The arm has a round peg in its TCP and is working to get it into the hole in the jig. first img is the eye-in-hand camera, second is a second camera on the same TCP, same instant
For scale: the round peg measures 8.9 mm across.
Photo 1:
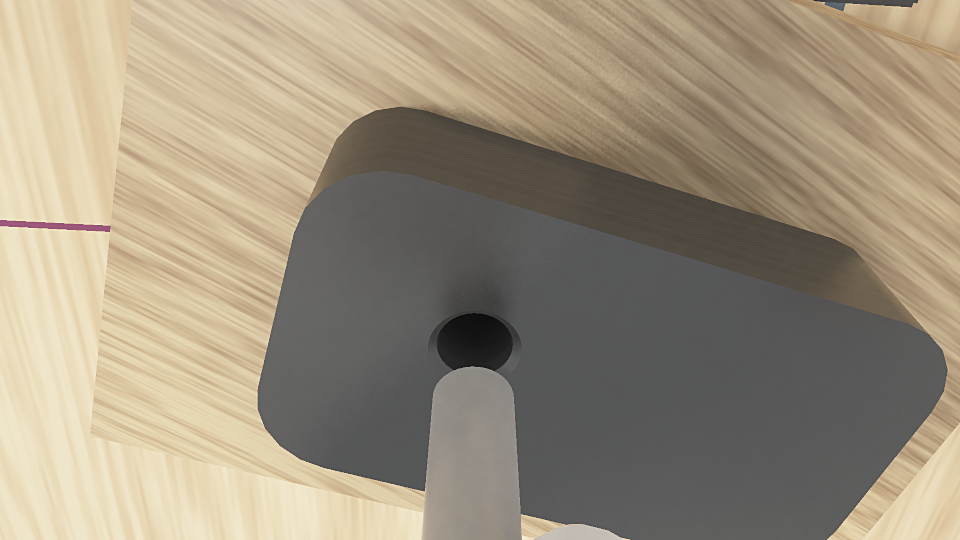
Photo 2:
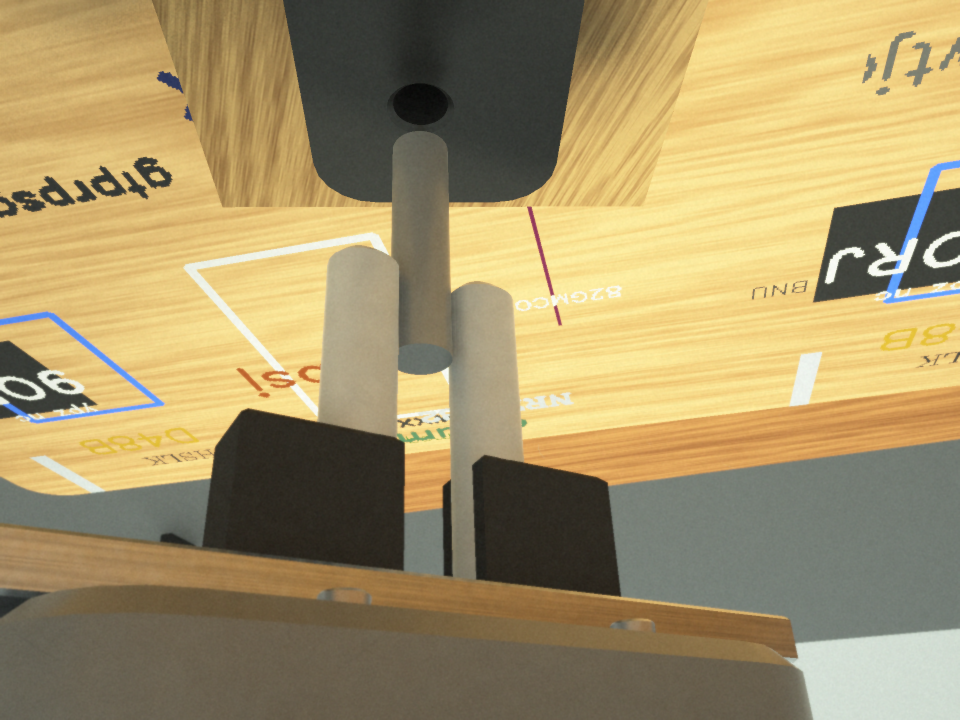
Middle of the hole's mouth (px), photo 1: [474, 350]
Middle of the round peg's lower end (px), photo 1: [473, 399]
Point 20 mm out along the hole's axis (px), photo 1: [473, 470]
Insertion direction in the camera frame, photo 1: [0.00, -0.50, 0.87]
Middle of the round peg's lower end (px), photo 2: [420, 150]
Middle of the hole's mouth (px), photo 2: [420, 109]
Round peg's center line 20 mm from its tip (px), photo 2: [420, 249]
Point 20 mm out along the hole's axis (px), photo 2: [420, 201]
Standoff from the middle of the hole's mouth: 9.3 mm
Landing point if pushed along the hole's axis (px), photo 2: [420, 109]
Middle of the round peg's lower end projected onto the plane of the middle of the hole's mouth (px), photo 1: [473, 349]
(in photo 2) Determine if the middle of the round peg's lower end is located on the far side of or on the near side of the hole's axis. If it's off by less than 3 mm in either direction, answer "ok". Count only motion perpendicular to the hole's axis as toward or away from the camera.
ok
